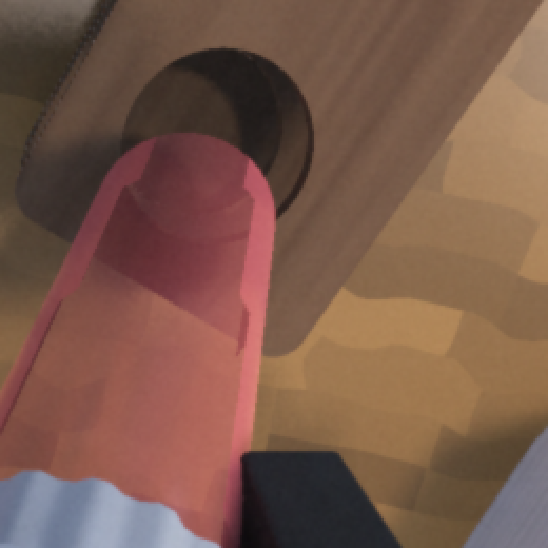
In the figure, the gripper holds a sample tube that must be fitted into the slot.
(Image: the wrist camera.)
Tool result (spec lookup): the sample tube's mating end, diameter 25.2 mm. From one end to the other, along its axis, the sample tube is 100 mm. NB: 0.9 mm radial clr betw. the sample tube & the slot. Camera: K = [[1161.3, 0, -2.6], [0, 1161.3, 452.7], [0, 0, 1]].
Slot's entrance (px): [216, 149]
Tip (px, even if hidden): [184, 219]
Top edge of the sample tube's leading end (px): [187, 139]
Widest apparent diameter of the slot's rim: 201 px
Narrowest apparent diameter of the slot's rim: 188 px
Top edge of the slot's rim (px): [223, 47]
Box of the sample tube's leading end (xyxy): [104, 139, 266, 292]
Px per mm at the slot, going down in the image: 7.3
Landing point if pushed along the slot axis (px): [181, 215]
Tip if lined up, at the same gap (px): [219, 151]

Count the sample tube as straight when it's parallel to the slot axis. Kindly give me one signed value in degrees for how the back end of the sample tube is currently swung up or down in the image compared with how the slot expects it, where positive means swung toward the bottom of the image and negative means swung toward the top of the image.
+11°

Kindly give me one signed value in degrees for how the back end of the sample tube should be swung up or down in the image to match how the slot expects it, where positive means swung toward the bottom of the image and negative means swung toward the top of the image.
-11°

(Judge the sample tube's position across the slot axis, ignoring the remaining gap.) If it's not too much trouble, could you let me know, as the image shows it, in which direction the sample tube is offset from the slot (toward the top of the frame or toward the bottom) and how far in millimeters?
Toward the bottom of the frame, 9.2 mm

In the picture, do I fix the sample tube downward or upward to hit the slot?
Fix it upward in the picture.
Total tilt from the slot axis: 15°
